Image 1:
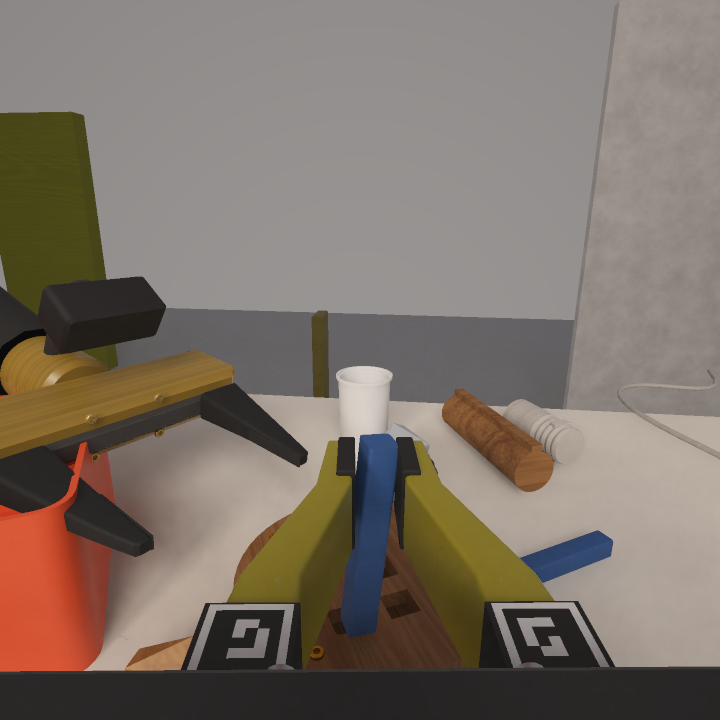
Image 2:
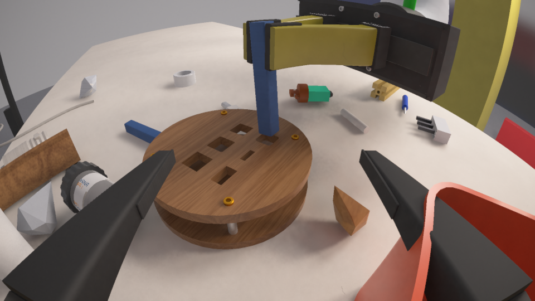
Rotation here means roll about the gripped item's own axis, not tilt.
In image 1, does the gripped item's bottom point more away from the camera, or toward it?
Away

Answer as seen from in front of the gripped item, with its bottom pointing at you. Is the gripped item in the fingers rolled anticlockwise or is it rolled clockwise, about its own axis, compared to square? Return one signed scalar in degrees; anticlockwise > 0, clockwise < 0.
-19

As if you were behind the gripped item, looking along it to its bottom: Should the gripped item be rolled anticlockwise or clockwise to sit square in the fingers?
Clockwise

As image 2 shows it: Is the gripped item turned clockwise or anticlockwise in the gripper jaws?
Anticlockwise
